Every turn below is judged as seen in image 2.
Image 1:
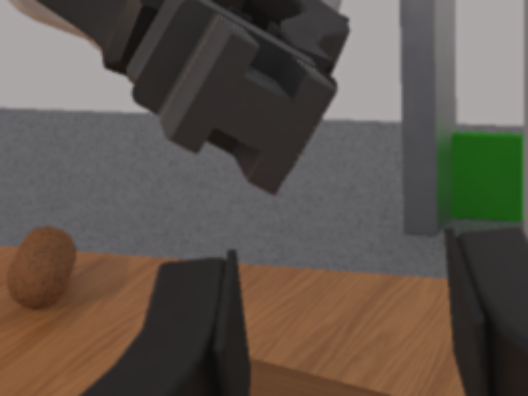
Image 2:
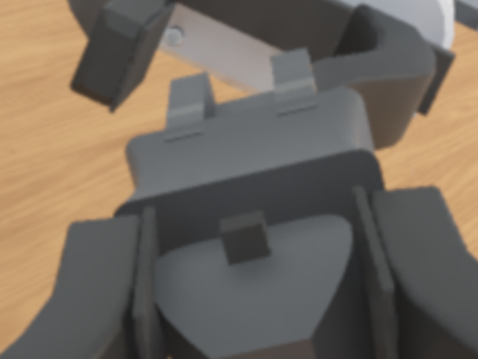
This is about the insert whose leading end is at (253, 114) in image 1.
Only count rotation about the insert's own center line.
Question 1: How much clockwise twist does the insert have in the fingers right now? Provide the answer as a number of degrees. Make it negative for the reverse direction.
-8
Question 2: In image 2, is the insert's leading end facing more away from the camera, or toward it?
Away
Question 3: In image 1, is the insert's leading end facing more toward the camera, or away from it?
Toward
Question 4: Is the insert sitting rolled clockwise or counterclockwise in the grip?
Counterclockwise
